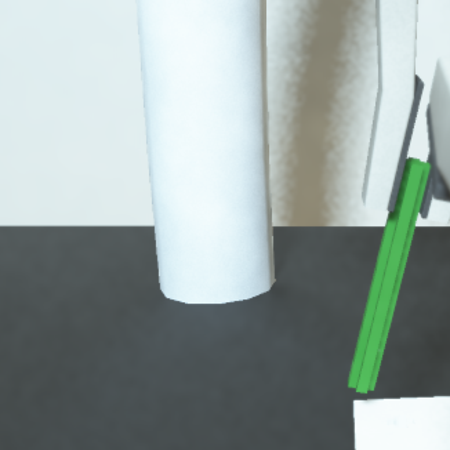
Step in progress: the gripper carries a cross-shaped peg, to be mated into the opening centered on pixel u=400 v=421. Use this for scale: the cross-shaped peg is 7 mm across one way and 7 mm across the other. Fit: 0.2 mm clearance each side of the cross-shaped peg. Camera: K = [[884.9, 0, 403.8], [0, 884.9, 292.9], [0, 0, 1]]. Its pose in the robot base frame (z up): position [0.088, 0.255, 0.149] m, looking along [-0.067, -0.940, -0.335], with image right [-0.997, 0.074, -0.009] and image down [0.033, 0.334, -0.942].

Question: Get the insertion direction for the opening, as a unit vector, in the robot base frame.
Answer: [0.00, 0.00, -1.00]

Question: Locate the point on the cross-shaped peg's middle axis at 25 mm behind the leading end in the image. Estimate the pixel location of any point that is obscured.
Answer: [380, 303]

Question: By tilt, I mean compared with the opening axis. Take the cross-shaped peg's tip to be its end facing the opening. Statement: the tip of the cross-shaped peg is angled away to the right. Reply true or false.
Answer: false

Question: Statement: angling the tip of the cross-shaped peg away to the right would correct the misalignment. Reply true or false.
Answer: true

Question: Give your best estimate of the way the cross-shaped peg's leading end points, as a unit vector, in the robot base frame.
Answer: [0.24, -0.05, -0.97]

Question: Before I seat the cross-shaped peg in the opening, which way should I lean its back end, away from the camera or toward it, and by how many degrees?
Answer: Away from the camera, by 2.2 degrees.

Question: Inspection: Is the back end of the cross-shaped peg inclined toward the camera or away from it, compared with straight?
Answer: The back end is inclined 2.2° toward the camera.

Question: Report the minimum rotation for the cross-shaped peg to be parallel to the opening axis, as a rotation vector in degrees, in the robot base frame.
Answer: [3, 14, 0]

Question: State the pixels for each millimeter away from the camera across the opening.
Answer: 1.7

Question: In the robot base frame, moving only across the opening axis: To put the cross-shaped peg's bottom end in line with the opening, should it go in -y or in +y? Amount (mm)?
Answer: +y, 5.6 mm

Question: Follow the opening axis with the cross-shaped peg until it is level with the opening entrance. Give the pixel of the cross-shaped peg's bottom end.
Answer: [361, 413]

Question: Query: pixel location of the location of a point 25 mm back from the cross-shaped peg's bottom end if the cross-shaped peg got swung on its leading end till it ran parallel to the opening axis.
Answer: [358, 300]

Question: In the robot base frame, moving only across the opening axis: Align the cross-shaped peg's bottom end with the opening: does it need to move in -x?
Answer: yes

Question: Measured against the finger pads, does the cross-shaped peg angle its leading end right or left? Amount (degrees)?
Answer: 0.0 degrees

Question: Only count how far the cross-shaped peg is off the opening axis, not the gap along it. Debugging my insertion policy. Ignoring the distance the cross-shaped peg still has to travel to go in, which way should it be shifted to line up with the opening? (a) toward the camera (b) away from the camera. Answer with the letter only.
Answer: a

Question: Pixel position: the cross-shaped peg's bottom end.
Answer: [360, 386]

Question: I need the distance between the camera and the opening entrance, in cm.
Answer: 24.3 cm

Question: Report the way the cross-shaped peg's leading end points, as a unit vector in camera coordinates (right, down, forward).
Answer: [-0.23, 0.91, 0.35]
